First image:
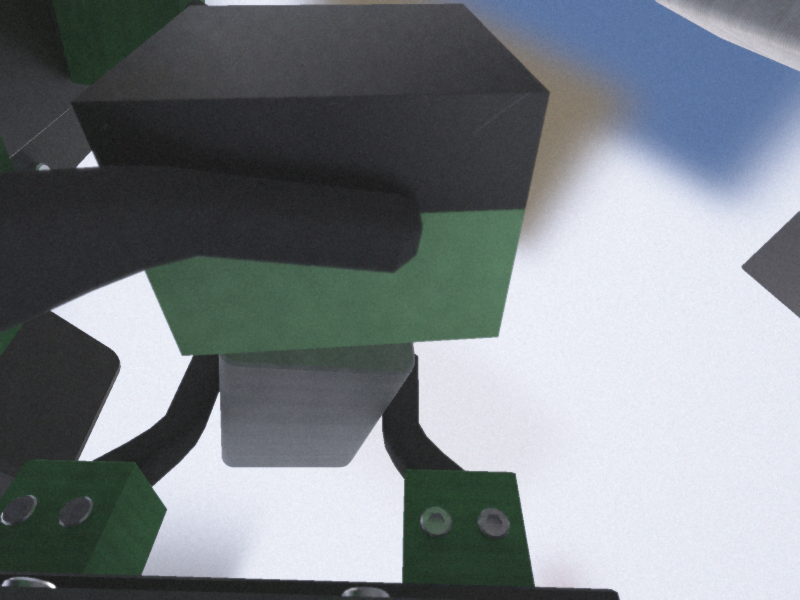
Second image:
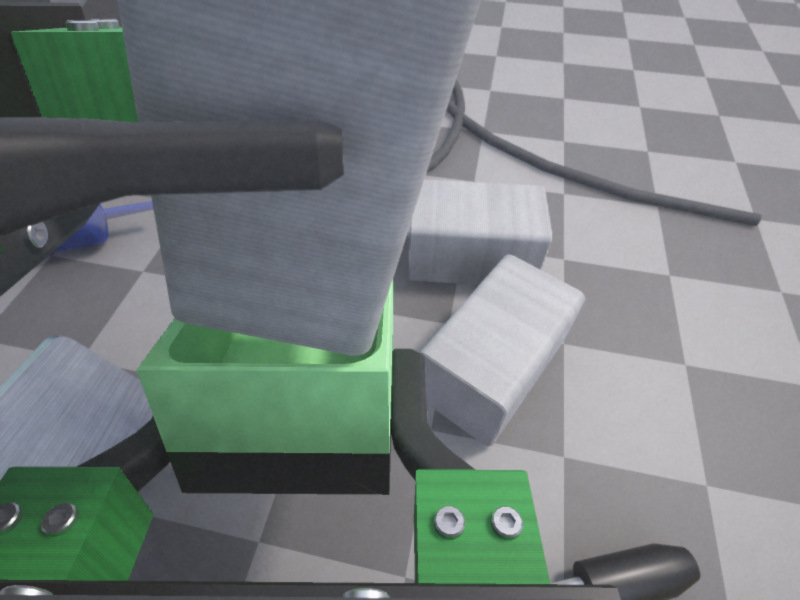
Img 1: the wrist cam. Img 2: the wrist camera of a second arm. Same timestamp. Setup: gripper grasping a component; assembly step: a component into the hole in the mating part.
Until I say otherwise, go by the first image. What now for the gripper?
Tilt the component's tail end 13.6 degrees right and 14.7 degrees toward the camera, pivoting on its leading end. Move the component 3.6 mm right and 2.8 mm toward the camera. Then push it straight in.

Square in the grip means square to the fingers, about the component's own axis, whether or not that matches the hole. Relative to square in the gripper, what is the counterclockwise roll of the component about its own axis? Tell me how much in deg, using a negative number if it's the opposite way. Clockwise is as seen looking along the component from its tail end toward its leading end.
-6.5
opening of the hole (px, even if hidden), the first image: [343, 256]
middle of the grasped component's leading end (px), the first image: [323, 288]
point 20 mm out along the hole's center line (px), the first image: [351, 348]
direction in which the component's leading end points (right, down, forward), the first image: [0.28, -0.57, -0.77]
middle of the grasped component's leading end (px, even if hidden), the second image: [292, 272]
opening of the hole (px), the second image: [287, 301]
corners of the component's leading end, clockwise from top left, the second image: [232, 203], [383, 237], [366, 357], [169, 319]
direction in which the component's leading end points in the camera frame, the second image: [-0.23, 0.67, 0.71]
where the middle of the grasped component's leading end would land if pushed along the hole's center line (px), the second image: [297, 313]
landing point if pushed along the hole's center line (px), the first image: [318, 247]
